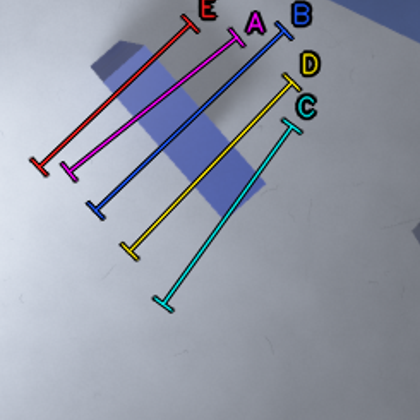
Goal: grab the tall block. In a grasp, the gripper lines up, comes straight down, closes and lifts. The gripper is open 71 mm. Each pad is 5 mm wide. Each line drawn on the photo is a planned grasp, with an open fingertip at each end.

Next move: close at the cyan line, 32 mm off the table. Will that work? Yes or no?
No
